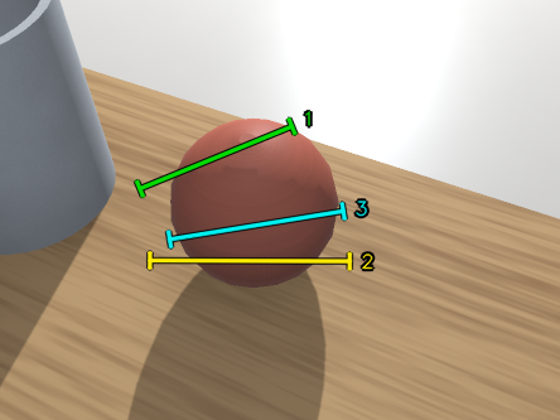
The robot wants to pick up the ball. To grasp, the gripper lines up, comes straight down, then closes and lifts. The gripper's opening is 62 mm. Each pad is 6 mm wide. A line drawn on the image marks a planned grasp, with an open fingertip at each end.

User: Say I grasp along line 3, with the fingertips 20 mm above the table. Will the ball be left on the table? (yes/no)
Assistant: no
